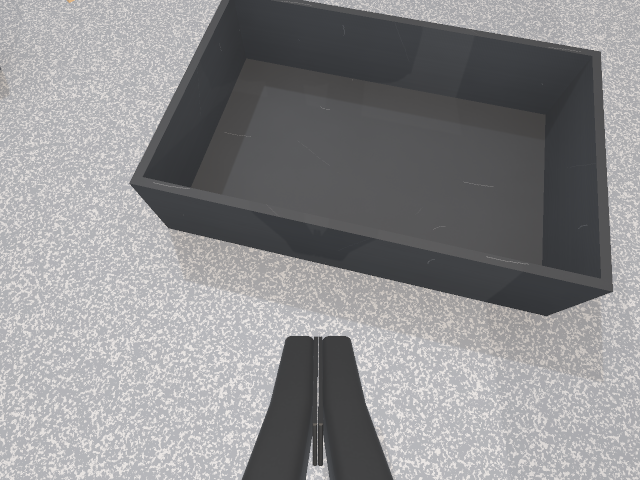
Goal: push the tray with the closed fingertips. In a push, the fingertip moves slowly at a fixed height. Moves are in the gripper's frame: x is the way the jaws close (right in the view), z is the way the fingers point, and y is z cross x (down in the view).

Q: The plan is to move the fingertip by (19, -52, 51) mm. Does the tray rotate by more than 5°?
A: No.

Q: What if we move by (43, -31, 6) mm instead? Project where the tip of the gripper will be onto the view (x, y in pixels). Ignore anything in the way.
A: (448, 263)
